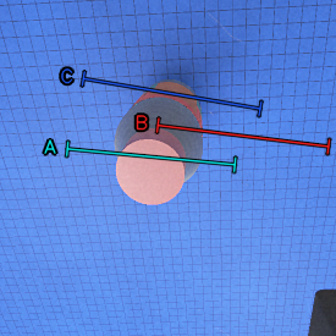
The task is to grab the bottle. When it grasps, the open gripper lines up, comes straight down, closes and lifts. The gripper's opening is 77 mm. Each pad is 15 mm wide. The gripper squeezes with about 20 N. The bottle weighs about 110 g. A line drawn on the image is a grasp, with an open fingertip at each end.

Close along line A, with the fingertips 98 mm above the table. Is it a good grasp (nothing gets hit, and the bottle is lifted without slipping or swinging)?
Yes
